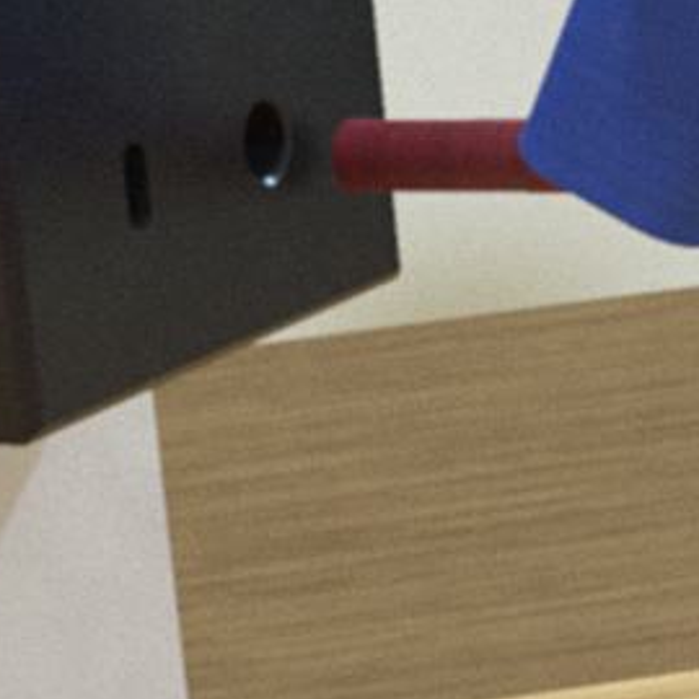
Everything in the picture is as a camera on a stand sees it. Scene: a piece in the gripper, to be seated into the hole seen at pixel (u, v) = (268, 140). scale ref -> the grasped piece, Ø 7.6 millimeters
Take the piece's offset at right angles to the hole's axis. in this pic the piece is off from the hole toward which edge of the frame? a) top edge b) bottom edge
b
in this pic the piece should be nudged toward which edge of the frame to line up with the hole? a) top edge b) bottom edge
a
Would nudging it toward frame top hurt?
No
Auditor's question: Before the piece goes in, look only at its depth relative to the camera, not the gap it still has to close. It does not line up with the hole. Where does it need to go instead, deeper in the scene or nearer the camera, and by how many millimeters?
Nearer the camera, 10.5 mm
